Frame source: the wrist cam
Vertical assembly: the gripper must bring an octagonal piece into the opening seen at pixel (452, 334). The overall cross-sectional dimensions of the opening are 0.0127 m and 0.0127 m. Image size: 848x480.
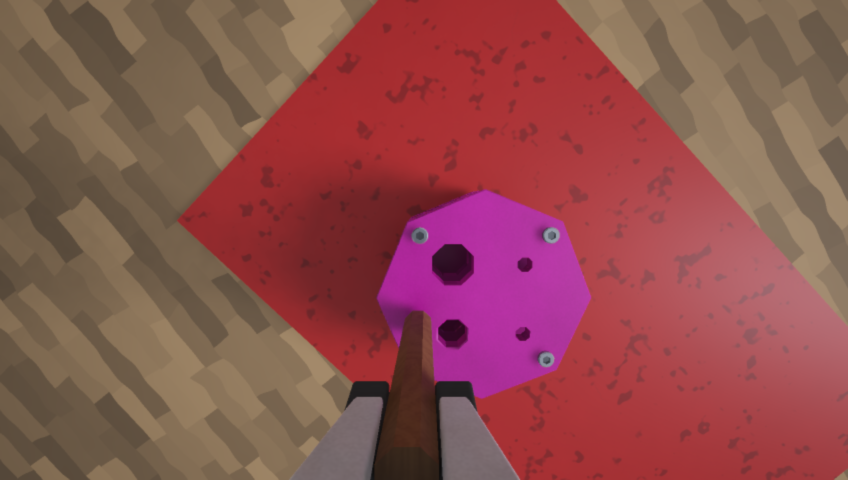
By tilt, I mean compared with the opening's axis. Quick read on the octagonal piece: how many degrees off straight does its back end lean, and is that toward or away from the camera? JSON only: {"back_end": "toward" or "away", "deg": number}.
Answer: {"back_end": "toward", "deg": 3}
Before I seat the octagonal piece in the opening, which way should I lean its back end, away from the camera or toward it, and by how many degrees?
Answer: Away from the camera, by 3 degrees.
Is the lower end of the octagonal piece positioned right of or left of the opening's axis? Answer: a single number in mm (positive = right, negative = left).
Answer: -14.3
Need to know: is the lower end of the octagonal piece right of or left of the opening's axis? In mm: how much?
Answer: left, 14.3 mm
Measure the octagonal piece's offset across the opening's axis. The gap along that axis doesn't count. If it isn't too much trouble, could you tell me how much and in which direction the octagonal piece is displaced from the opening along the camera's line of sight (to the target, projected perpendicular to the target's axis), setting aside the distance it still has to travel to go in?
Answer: 7.2 mm toward the camera
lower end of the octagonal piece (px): (418, 323)
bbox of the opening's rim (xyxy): [437, 320, 467, 348]
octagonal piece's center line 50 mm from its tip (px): (414, 378)
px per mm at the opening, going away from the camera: 2.2
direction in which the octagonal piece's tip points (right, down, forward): [0.01, -0.06, 1.00]
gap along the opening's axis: 2.9 mm
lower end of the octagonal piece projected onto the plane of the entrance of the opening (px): (418, 320)
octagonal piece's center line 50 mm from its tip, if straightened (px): (414, 387)
